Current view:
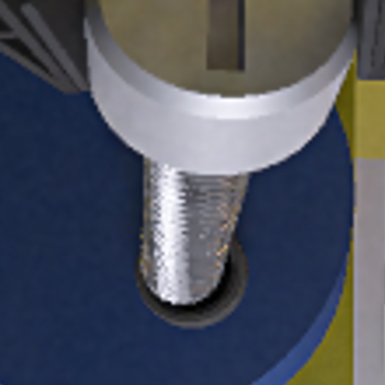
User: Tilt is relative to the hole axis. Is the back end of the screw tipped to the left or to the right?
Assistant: right
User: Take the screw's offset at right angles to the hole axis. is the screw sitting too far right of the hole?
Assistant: no
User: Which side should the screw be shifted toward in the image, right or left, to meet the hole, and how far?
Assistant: Right, 1.3 mm
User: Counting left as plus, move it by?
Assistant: -1.3 mm
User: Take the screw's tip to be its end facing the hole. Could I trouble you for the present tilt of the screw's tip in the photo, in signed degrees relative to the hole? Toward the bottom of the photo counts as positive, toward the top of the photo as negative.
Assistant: +9°
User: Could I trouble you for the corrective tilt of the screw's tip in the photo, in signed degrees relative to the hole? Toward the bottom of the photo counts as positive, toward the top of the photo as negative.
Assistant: -9°
